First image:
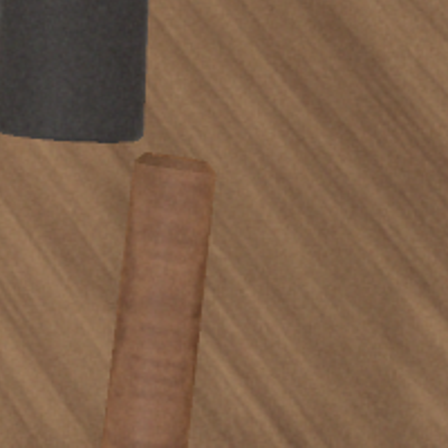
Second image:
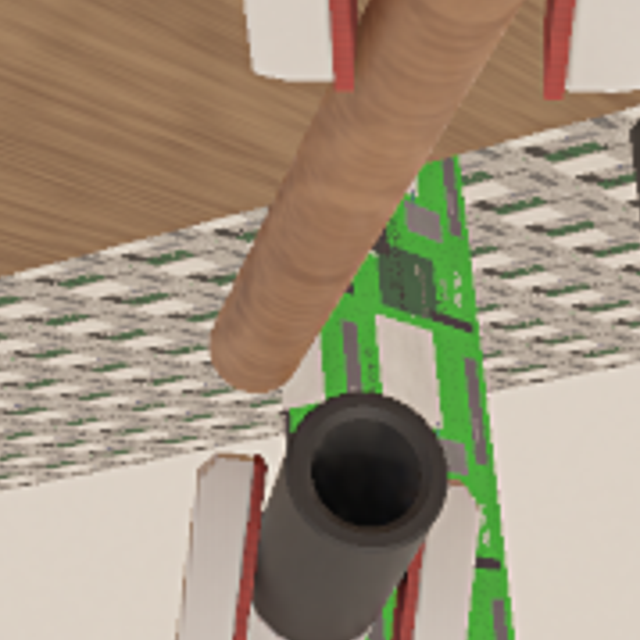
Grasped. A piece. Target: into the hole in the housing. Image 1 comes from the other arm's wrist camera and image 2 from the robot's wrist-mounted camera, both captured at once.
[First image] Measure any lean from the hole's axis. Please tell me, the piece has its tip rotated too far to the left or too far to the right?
Too far to the right.

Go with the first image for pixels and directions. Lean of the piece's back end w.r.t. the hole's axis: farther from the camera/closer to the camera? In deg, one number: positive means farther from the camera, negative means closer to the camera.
-2.6

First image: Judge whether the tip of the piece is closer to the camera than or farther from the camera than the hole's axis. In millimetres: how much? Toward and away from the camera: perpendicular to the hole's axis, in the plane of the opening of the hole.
Farther, 9 mm

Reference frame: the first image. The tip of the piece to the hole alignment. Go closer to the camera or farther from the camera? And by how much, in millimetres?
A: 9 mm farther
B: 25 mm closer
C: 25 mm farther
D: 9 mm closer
D
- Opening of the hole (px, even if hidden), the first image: [66, 134]
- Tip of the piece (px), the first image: [176, 157]
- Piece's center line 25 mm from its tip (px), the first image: [148, 407]
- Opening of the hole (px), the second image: [367, 469]
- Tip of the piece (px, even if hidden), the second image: [252, 351]
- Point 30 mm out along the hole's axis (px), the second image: [430, 338]
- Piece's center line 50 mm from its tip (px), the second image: [385, 108]
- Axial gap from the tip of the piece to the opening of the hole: 2 mm
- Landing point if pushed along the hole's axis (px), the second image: [249, 361]
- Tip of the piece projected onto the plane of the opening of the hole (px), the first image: [176, 134]
